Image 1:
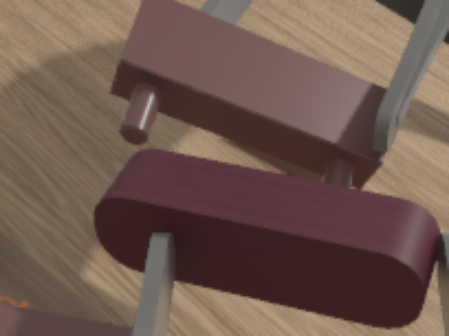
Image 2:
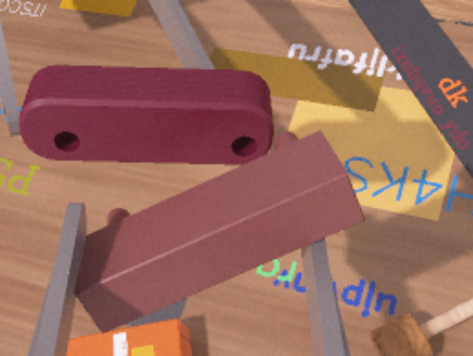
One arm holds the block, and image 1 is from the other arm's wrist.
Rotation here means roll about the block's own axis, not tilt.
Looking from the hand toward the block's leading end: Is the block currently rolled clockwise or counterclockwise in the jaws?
Counterclockwise
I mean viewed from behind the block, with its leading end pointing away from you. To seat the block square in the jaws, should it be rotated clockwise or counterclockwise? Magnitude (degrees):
Clockwise, 26 deg
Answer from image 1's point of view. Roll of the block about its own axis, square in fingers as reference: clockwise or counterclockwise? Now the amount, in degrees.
Clockwise, 26 deg
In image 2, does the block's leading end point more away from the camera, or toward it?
Away
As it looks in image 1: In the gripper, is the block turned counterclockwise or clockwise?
Clockwise
